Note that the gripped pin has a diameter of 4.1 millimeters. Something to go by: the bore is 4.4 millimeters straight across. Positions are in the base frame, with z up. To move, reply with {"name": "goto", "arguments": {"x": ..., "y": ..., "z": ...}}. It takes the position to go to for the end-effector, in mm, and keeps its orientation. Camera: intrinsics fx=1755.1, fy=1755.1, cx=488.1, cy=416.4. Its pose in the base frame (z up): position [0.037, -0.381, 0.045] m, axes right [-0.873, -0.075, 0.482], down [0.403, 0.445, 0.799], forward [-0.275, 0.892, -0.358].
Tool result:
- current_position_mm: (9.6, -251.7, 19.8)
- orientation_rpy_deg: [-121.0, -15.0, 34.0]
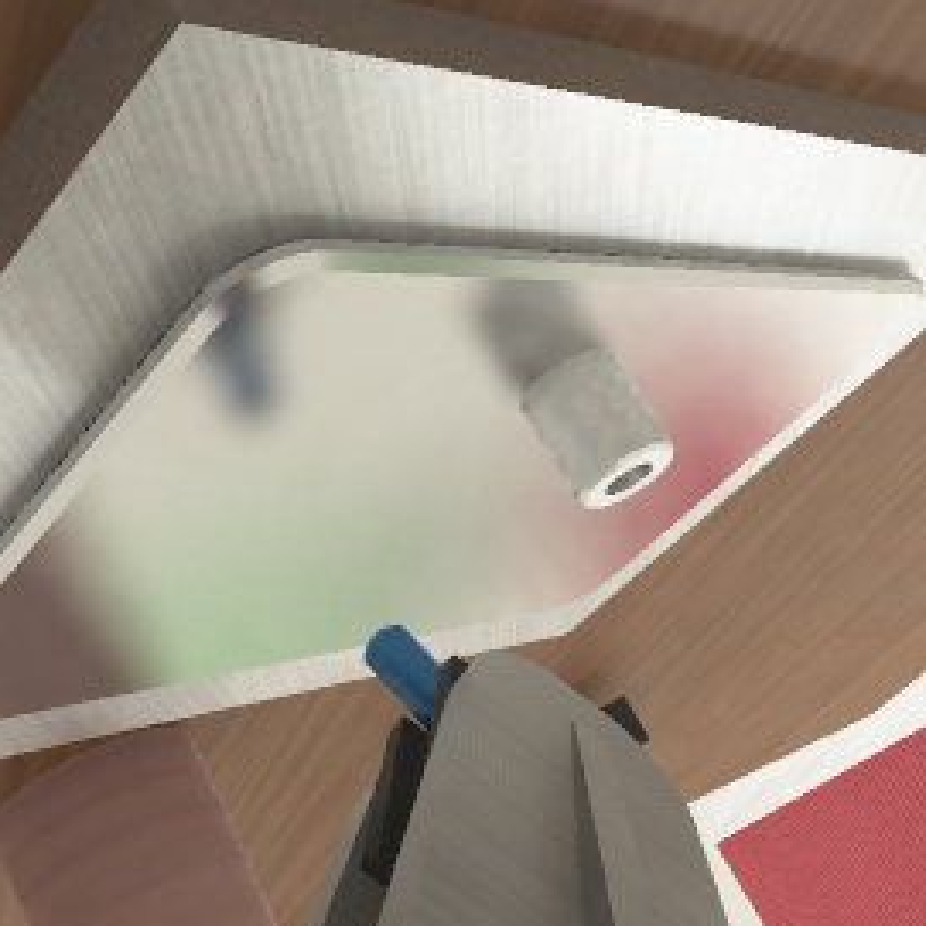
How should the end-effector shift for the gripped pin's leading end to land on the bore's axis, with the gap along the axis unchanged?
{"name": "goto", "arguments": {"x": -12.7, "y": -256.9, "z": 19.8}}
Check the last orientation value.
[-121.0, -15.0, 34.0]
